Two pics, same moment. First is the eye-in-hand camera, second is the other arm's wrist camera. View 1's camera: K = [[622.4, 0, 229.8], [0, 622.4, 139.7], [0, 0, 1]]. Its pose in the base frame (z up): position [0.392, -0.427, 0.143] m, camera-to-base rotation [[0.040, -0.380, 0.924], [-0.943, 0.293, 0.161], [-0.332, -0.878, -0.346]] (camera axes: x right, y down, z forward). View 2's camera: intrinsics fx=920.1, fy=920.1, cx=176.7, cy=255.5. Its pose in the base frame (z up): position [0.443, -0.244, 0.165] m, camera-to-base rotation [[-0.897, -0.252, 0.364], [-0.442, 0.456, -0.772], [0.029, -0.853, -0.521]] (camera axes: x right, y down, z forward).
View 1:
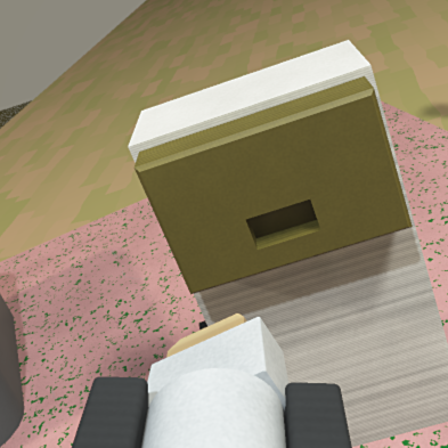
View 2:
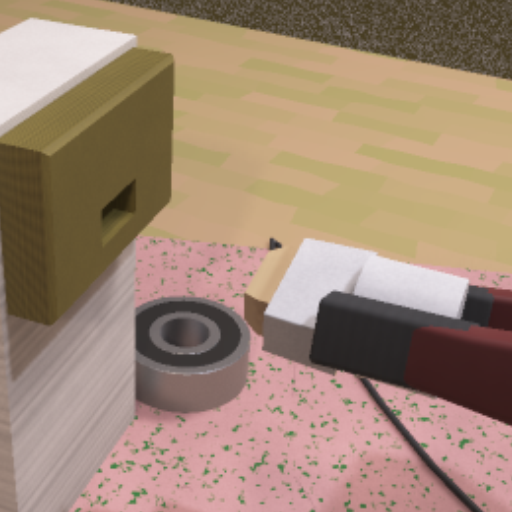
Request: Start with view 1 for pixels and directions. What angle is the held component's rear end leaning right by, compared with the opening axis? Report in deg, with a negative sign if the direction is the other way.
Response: -1
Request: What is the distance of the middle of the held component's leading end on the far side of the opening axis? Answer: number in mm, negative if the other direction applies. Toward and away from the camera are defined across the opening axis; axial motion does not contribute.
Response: 3.0
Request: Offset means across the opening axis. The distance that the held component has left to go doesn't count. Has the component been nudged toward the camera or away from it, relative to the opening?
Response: Away from it
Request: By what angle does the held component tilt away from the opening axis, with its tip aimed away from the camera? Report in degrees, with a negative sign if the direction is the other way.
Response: -1
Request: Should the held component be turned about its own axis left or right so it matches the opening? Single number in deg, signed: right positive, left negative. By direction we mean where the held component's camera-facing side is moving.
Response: 10
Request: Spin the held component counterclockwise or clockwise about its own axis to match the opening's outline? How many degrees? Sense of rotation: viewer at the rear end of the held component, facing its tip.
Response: Clockwise, 10°
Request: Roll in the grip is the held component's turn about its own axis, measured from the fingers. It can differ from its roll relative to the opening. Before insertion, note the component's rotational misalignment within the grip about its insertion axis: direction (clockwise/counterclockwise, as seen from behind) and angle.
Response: Counterclockwise, 30°
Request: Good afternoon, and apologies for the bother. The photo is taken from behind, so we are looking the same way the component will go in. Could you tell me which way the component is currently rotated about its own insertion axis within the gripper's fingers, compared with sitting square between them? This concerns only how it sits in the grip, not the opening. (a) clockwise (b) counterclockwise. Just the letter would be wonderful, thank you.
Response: b
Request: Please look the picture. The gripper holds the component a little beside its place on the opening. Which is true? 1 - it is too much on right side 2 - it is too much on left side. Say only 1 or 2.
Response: 2
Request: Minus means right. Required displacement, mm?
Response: -17.3 mm
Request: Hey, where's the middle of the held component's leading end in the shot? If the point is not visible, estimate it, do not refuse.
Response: (217, 338)
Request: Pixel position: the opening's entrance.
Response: (283, 224)
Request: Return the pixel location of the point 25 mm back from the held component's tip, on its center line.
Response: (213, 439)
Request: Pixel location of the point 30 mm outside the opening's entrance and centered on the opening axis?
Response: (296, 292)
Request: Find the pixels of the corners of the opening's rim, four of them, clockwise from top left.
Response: (245, 219), (310, 199), (320, 230), (257, 249)
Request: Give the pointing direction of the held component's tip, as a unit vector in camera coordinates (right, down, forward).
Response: [0.01, -0.38, 0.92]
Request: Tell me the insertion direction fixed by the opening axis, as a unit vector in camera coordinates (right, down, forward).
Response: [-0.01, -0.36, 0.93]
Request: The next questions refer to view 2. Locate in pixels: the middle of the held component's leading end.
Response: (256, 284)
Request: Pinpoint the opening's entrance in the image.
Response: (119, 212)
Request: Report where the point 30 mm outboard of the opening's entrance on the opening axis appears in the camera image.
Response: (241, 240)
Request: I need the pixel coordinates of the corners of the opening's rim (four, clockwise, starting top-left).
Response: (101, 210), (135, 177), (135, 213), (102, 247)
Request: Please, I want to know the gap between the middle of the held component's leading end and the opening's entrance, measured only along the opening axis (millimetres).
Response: 39.5 mm
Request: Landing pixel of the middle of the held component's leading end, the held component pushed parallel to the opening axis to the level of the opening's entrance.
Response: (83, 241)
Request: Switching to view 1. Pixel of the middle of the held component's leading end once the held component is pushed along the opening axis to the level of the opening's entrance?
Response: (218, 240)
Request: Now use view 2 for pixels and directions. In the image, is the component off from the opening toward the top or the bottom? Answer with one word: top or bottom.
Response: bottom
